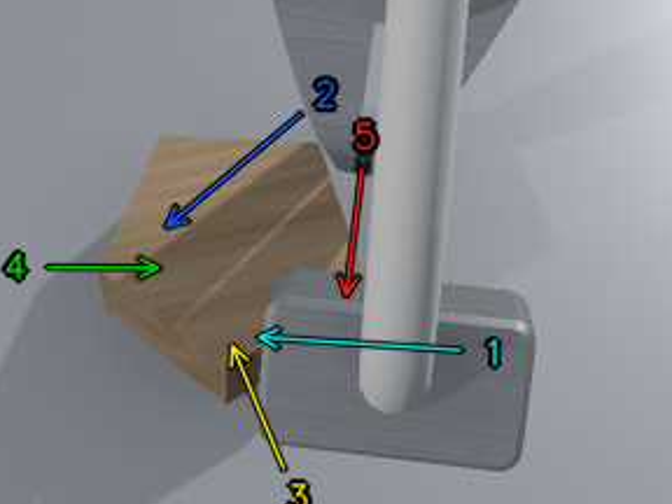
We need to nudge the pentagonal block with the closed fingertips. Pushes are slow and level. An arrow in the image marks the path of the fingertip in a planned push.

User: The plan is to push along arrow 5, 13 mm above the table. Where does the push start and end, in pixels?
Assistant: From [361, 168] to [346, 294]

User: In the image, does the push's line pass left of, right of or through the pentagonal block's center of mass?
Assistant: Right of it

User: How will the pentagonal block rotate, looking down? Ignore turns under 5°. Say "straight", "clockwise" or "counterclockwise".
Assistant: clockwise
